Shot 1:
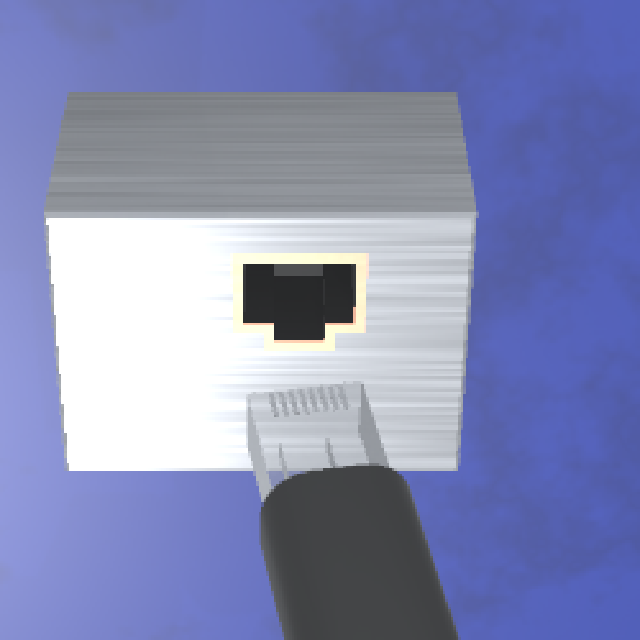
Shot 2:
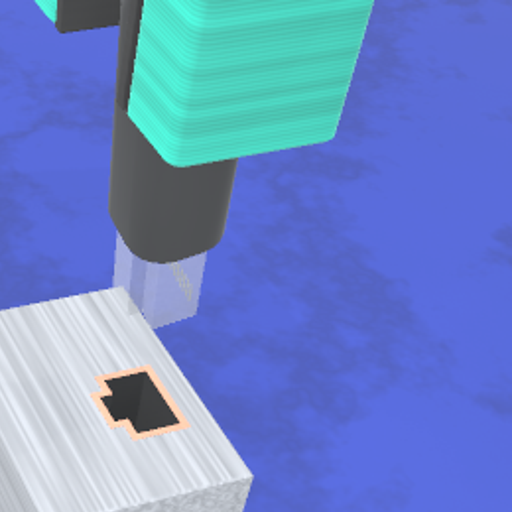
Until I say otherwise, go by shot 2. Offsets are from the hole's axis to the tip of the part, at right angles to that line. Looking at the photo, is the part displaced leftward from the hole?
Yes
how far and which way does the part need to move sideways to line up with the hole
1 mm right
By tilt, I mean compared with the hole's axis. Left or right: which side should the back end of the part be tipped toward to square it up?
Right
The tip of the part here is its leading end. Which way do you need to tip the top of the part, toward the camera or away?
away
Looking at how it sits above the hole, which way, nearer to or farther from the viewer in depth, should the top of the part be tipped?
Away from the viewer
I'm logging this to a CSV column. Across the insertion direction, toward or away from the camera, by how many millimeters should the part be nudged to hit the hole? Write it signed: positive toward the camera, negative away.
-1
